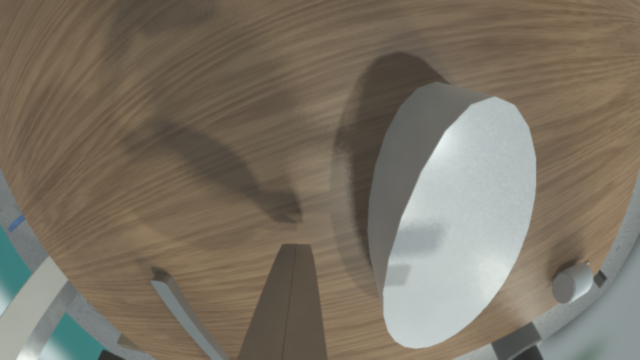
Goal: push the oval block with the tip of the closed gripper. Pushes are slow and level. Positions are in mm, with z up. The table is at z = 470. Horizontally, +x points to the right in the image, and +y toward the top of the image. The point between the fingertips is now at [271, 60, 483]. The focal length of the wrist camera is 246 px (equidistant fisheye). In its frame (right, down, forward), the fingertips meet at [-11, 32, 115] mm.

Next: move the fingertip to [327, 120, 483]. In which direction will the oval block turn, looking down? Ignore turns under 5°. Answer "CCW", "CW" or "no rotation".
CW
